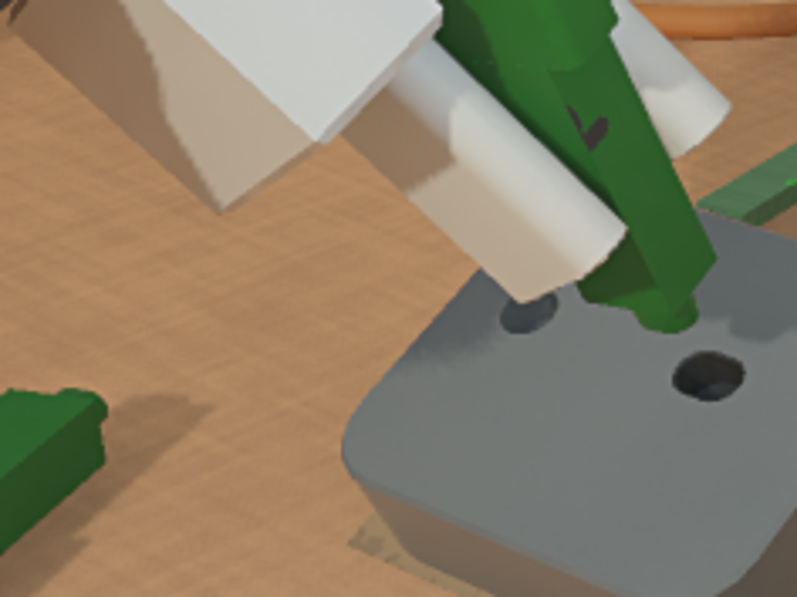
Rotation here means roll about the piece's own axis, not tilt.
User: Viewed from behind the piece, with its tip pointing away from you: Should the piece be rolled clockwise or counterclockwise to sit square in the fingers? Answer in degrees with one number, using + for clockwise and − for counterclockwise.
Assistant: 6
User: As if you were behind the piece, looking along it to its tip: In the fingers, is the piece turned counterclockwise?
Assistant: Yes
